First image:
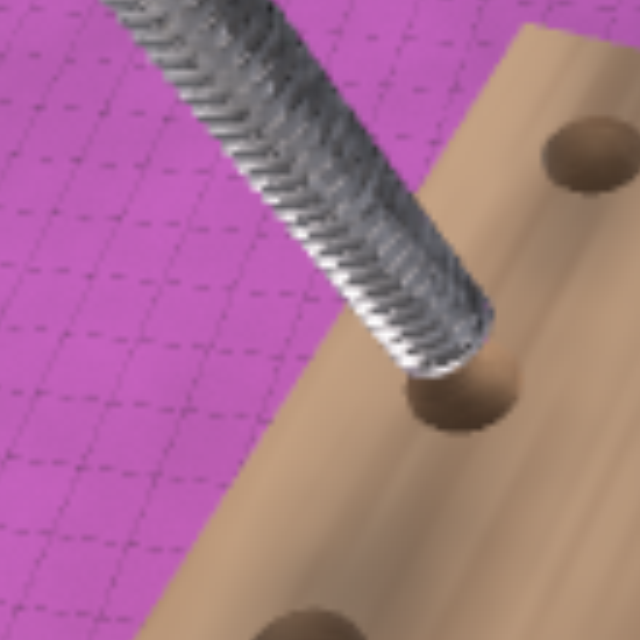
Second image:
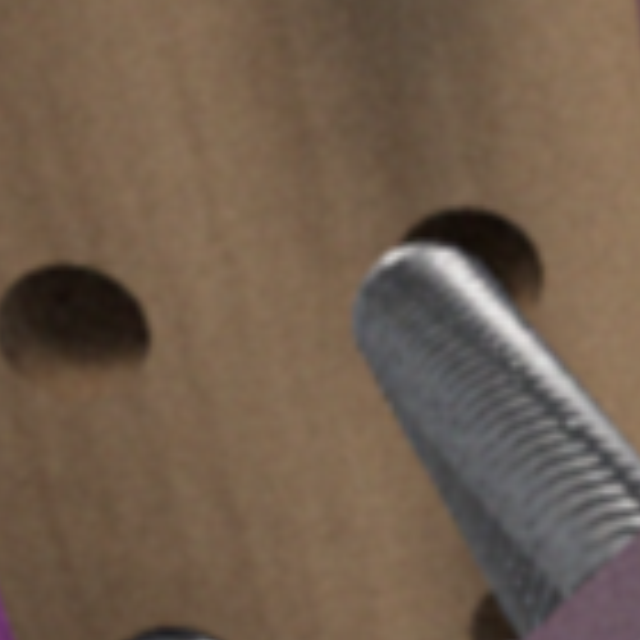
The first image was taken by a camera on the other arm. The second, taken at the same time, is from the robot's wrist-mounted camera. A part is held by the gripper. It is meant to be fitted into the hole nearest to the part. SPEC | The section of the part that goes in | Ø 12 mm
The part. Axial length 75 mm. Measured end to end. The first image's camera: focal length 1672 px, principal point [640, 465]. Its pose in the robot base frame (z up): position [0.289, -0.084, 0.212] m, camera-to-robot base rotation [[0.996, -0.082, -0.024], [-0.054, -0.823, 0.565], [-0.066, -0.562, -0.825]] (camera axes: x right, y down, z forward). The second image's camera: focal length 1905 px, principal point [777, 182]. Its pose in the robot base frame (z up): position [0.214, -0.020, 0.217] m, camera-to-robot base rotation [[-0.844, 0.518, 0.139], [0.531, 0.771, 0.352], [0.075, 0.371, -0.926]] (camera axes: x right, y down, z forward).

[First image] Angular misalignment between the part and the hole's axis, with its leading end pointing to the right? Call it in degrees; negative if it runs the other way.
17

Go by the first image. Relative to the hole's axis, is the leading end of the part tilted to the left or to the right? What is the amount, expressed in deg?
17° right

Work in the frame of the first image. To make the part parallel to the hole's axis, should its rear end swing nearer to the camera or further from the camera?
Nearer

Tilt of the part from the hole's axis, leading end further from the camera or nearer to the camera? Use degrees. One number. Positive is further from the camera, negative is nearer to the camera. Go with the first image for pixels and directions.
-8

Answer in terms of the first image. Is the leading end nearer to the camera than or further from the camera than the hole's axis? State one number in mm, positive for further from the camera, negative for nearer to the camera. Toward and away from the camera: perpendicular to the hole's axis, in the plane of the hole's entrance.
-4.1
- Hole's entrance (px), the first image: [464, 384]
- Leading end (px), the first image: [446, 336]
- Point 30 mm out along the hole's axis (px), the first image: [417, 200]
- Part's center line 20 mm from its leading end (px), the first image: [348, 207]
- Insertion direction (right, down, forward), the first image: [0.07, 0.56, 0.82]
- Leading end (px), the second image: [422, 311]
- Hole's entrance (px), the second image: [467, 276]
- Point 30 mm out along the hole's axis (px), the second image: [436, 446]
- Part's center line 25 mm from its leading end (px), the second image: [496, 418]
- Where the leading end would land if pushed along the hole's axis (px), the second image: [438, 242]
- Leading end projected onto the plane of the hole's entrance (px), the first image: [466, 413]
